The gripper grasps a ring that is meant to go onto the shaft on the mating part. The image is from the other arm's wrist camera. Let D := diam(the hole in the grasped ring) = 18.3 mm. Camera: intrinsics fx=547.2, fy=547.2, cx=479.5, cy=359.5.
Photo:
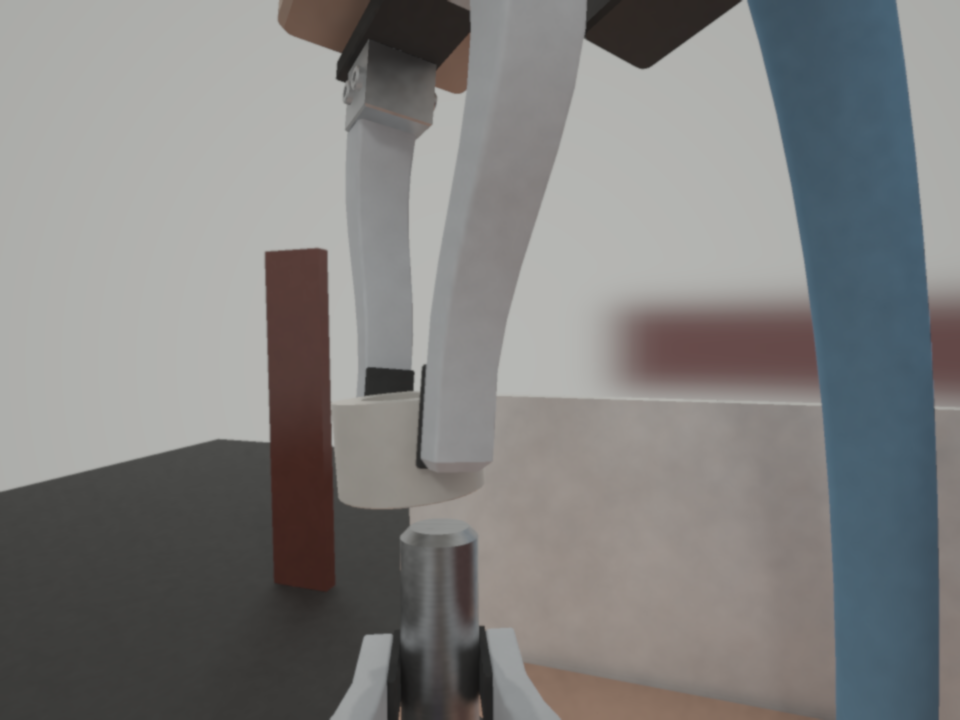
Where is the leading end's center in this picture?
(413,488)
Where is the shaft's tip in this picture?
(439,525)
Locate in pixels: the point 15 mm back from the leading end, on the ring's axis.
(407,415)
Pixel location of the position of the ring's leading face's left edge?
(339,495)
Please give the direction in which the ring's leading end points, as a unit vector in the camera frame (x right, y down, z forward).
[0.08, 1.00, 0.01]
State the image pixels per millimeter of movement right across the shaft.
4.8
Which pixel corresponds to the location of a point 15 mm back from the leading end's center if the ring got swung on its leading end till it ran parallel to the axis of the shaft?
(413,415)
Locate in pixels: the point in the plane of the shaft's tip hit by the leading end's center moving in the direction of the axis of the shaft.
(413,529)
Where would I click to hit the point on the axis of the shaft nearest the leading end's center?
(439,485)
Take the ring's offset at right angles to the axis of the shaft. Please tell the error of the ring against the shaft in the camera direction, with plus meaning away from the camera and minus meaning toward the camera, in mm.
-2.0 mm
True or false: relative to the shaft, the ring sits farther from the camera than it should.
False
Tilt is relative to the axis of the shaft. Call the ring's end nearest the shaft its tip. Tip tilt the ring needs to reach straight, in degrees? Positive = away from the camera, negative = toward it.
-2°
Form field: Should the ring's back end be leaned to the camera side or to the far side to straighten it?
The back end should be leaned 2° to the far side.
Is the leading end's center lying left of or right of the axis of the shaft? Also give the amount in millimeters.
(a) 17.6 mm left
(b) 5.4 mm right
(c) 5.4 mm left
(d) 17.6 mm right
c
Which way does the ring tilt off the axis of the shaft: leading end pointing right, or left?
Right
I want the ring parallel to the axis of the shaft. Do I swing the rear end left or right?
Right
